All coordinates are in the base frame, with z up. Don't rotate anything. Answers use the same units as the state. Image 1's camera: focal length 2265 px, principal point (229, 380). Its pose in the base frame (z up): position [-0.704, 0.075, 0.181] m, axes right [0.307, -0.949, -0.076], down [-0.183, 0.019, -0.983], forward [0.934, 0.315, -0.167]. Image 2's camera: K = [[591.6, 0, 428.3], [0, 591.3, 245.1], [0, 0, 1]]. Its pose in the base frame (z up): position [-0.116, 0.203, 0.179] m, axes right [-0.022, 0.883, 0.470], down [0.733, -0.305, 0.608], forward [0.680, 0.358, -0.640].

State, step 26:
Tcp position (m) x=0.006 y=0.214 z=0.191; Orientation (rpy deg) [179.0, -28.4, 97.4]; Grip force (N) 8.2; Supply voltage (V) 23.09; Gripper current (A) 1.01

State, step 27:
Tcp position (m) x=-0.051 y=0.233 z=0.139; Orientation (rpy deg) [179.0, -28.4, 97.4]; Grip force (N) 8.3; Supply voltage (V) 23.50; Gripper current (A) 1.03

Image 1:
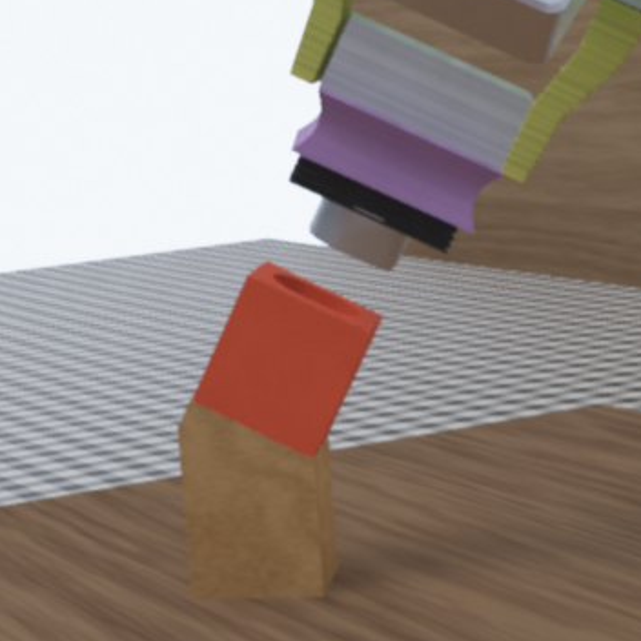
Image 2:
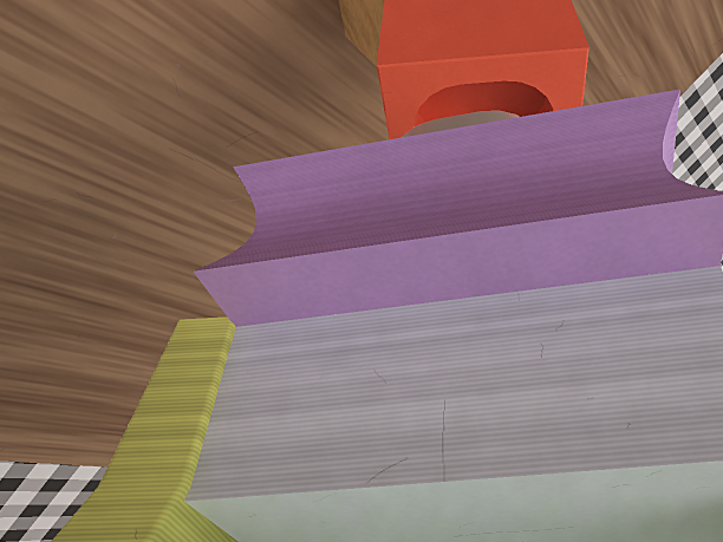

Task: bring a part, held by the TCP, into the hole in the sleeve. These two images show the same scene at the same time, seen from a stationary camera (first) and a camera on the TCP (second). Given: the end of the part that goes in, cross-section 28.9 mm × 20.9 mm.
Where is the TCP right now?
x=-0.051 y=0.233 z=0.139
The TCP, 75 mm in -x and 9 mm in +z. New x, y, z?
x=-0.126 y=0.233 z=0.148
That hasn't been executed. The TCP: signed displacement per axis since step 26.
x=-0.057 y=0.019 z=-0.052
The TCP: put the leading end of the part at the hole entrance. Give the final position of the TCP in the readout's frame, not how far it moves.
x=-0.047 y=0.246 z=0.125
